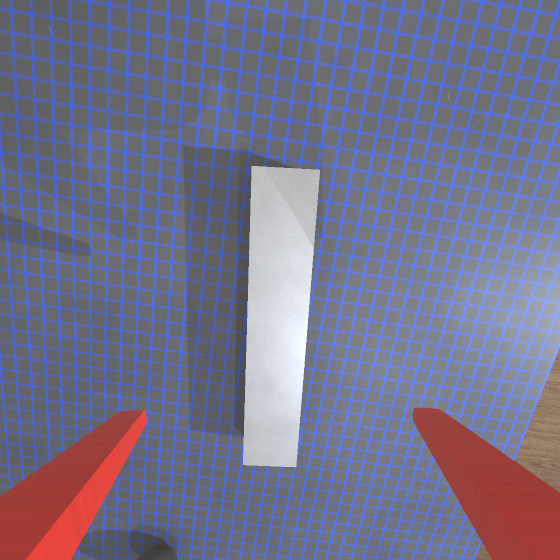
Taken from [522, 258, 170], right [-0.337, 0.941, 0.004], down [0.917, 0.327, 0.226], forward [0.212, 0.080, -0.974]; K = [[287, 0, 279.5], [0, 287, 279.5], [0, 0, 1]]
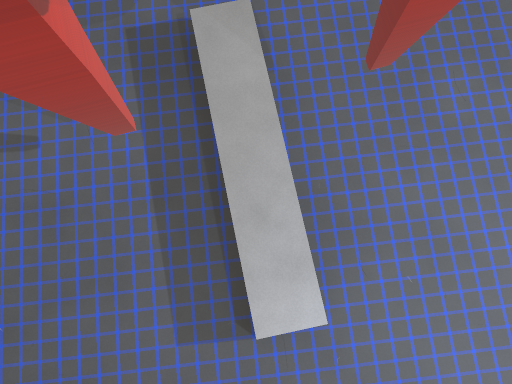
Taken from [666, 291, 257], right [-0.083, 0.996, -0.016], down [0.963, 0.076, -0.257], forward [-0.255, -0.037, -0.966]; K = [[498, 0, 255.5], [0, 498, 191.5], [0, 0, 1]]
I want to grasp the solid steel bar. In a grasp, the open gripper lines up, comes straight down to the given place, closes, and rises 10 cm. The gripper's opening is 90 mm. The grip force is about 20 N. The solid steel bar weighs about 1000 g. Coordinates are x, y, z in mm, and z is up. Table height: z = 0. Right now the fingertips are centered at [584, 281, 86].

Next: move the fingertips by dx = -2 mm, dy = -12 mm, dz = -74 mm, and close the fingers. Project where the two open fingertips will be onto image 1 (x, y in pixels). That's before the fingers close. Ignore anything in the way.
[183, 320] and [337, 319]

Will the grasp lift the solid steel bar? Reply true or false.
true
